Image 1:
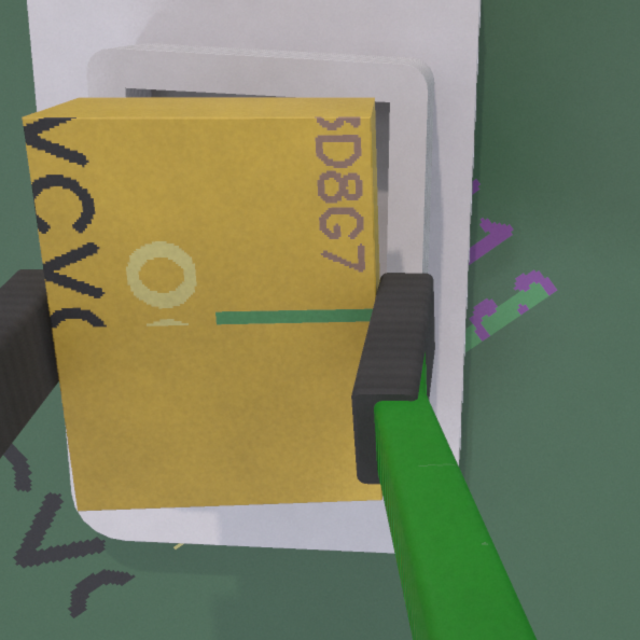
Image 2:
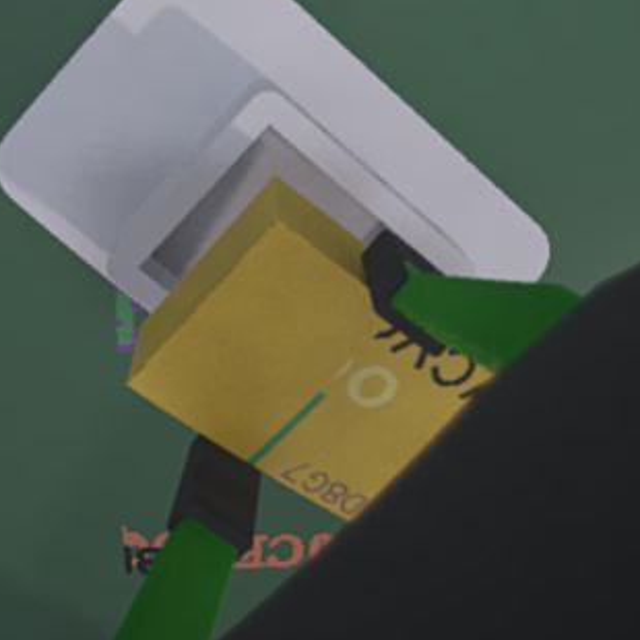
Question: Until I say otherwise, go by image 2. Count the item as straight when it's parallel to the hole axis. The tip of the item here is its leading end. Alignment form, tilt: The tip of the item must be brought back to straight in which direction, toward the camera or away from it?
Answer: The tip must be brought back 3° away from the camera.
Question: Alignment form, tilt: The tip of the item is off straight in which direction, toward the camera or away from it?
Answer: The tip is off straight by 3° toward the camera.
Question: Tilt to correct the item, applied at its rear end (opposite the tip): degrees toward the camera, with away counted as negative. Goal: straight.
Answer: 3°
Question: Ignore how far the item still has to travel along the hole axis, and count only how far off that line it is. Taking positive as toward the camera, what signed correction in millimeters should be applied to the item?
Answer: +4 mm
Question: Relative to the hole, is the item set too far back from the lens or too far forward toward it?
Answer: Too far back from the lens, 4 mm.
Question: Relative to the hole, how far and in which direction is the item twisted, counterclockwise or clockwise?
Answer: It's twisted 2° counterclockwise.
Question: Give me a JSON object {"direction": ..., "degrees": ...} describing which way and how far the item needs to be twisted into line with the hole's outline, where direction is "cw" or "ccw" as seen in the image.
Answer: {"direction": "cw", "degrees": 2}
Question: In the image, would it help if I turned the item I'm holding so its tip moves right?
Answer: No
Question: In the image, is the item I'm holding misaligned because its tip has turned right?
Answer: Yes
